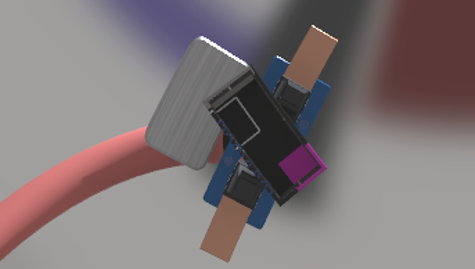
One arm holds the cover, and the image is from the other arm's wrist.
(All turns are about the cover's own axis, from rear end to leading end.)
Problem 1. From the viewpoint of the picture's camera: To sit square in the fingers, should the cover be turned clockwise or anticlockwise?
anticlockwise

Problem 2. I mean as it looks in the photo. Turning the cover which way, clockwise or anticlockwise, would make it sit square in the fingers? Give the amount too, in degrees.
25° anticlockwise

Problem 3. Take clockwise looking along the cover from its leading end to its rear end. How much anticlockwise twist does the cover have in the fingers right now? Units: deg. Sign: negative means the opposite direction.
-25

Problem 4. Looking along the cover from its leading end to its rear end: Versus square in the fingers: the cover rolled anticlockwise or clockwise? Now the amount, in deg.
25° clockwise
